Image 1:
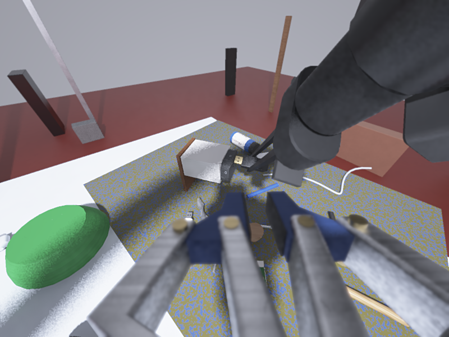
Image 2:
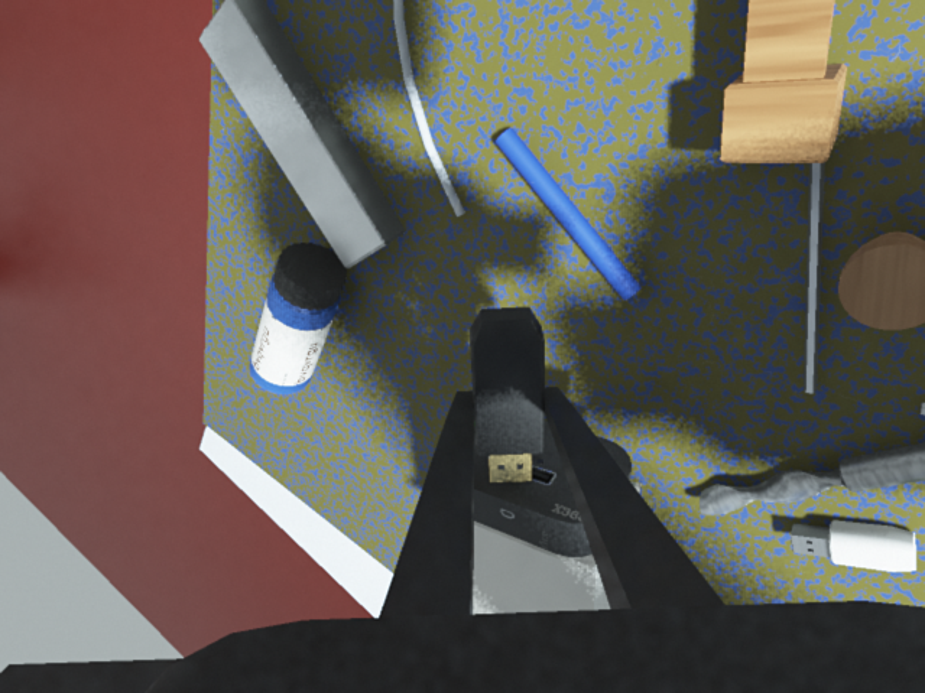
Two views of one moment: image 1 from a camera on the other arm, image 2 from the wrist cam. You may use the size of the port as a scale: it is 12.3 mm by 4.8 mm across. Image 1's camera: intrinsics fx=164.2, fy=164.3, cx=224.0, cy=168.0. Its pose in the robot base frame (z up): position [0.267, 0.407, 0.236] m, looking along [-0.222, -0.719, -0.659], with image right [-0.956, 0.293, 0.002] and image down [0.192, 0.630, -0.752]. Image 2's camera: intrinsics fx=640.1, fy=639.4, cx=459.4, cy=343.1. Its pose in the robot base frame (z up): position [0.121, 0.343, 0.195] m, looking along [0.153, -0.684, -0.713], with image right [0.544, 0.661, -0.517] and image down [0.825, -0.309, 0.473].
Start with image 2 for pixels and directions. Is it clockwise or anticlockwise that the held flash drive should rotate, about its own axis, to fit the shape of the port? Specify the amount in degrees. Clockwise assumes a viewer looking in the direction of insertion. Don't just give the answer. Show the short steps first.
Across its tip, its midline runs from (489, 478) to (531, 476)
Matched to the port, that would run from (492, 470) to (529, 483)
So it's rolled about 31° anticlockwise
Answer: Clockwise, 31 degrees

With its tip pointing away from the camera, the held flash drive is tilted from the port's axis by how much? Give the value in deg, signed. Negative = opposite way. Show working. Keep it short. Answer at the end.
If it were straight, the held flash drive would be seen about 47° from end-on
It's seen about 50° from end-on
Its tail end leans 50 - 47 = 3° further from the camera, so its tip points nearer to the camera
Answer: -3

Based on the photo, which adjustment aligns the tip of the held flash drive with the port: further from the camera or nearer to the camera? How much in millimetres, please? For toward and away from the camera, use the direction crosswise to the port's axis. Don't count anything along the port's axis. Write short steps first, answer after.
Image 2: tip at (510, 477), port at (532, 472)
Image 1: tip at (235, 159), port at (233, 163)
Let g be the gap along the axis, d the offset away from image 2's camera, and s the offset to the right in image 2
s ≈ -6.5 mm
In image 2 it looks -1.3 mm out along the axis: 0.73 g + 0.68 d + 0.02 s = -1.3
In image 1 it looks 1.6 mm out along the axis: 0.98 g + 0.17 d - 0.07 s = 1.6
Solving: g = 1.8 mm, d = -3.7 mm
Answer: Further, 3.7 mm
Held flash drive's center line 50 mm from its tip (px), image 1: (266, 166)
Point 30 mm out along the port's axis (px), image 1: (251, 167)
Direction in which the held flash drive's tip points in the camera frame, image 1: [-0.96, -0.23, 0.19]
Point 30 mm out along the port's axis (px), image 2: (531, 390)
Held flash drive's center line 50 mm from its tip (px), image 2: (506, 323)
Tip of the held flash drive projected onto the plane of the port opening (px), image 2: (510, 481)
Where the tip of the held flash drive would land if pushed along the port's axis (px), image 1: (233, 159)

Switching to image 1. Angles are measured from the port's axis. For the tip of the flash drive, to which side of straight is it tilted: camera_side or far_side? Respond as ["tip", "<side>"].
["tip", "camera_side"]

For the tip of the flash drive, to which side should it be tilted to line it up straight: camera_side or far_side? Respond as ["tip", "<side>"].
["tip", "far_side"]

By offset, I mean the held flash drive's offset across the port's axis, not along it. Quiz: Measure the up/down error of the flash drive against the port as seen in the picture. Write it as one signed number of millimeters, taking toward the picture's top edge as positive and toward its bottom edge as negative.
+7.5 mm

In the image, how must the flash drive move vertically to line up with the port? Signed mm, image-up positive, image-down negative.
-7.5 mm
